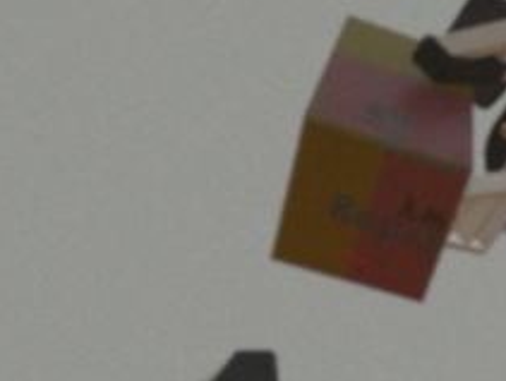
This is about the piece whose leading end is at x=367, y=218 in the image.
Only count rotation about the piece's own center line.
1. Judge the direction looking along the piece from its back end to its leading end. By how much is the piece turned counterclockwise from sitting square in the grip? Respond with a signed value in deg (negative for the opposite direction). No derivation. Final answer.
-14

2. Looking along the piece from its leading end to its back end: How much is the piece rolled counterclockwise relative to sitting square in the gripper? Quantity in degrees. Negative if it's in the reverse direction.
14
